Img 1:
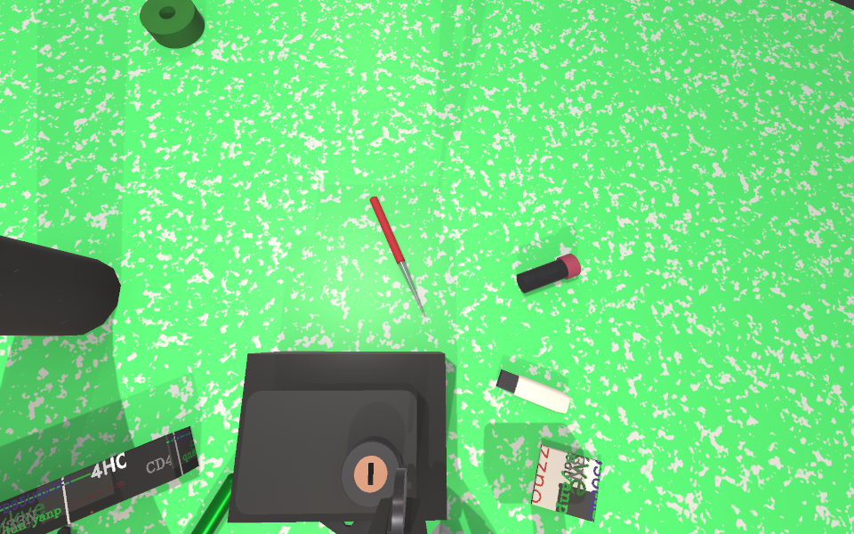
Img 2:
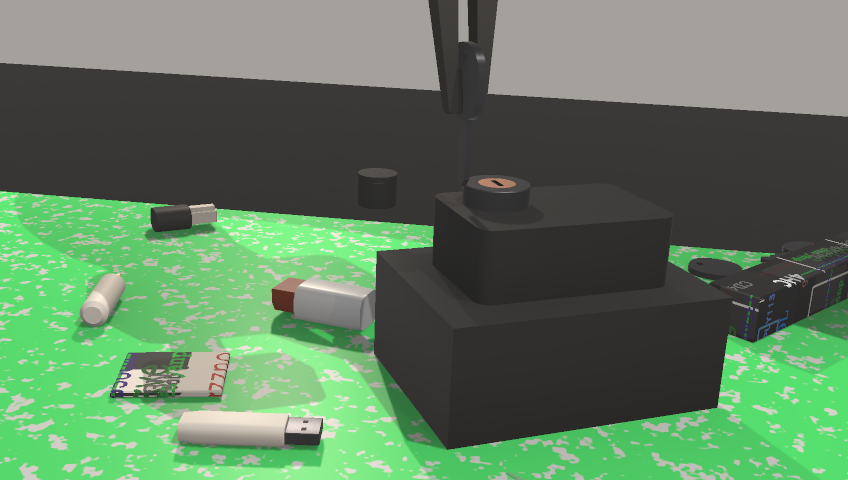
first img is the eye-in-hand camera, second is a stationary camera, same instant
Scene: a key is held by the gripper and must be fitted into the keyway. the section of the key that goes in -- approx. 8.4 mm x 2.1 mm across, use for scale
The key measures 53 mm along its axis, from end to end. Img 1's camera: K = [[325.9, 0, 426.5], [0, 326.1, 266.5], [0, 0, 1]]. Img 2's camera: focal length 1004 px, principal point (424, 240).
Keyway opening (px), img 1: (370, 473)
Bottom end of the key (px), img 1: (404, 473)
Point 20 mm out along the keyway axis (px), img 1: (363, 494)
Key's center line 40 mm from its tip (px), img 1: (399, 522)
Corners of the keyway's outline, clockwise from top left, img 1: (368, 462), (373, 462), (373, 484), (367, 484)
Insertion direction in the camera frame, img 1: [-0.03, 0.22, 0.97]
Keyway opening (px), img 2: (497, 183)
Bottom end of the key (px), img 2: (461, 184)
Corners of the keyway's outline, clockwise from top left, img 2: (489, 180), (495, 180), (504, 185), (498, 186)
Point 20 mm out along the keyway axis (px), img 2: (500, 131)
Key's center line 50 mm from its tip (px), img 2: (468, 50)
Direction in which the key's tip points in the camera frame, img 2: [-0.04, 0.95, 0.31]
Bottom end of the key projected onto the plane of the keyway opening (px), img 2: (461, 185)
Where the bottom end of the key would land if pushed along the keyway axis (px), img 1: (404, 472)
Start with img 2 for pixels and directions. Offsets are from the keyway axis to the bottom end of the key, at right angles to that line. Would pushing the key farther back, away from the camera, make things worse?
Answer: No
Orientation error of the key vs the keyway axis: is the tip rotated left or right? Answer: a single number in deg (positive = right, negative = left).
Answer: 0
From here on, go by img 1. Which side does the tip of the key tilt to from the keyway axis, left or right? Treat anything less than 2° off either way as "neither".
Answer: neither
